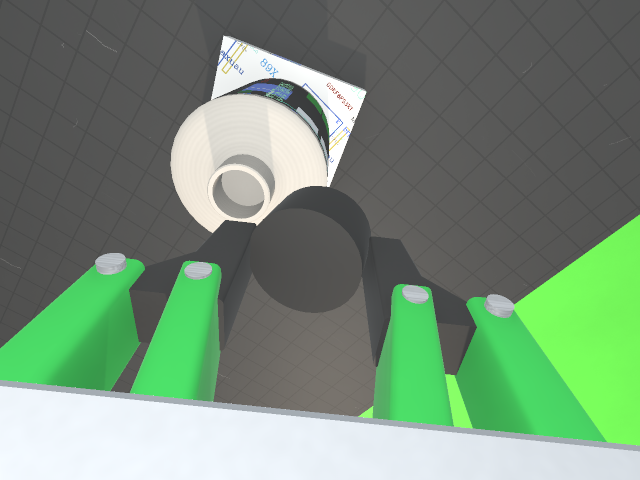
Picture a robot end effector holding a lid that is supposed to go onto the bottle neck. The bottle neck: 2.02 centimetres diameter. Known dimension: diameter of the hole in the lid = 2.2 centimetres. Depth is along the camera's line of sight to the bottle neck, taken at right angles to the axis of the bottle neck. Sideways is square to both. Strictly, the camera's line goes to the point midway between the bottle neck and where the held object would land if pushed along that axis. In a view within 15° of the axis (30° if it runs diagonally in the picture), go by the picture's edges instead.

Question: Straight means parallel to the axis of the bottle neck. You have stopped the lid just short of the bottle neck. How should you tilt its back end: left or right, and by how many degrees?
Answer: Right, 13°

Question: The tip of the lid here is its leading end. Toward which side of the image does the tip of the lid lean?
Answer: Right
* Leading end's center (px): (320, 234)
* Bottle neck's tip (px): (238, 195)
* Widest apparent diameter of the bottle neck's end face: 63 px
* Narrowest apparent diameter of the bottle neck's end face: 54 px
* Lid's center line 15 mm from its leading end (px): (304, 261)
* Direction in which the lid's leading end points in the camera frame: [0.25, -0.42, 0.87]

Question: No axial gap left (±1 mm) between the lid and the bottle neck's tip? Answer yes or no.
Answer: No
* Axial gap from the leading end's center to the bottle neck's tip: 21.2 mm
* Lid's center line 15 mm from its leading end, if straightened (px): (318, 265)
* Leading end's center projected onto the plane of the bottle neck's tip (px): (323, 202)
